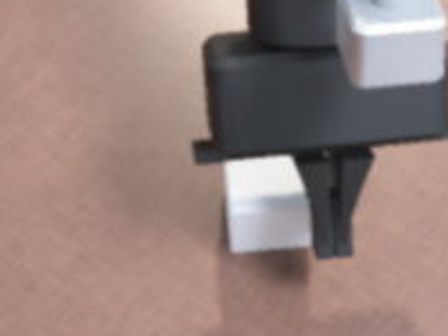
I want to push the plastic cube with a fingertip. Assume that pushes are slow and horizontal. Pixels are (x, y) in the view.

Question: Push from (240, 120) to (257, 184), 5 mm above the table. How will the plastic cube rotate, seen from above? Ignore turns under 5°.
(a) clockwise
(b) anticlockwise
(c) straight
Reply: c
